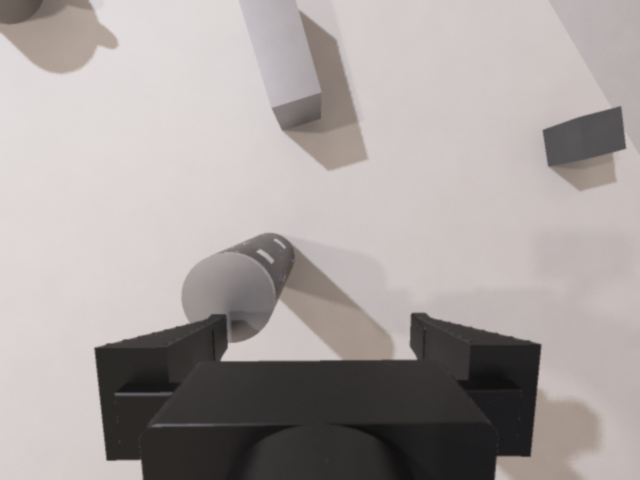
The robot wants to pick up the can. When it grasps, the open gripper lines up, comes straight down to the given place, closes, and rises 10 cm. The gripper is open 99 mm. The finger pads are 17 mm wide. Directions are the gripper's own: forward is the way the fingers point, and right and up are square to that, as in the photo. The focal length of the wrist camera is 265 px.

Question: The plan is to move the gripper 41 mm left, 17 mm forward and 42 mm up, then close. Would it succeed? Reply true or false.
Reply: false

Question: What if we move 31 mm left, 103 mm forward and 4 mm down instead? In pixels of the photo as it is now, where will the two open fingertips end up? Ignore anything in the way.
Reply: (232, 284) and (338, 284)

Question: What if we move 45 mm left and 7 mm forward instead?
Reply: (151, 326) and (325, 324)

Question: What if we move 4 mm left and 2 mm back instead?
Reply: (218, 333) and (404, 332)

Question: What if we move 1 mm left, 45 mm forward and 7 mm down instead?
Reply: (248, 312) and (387, 311)
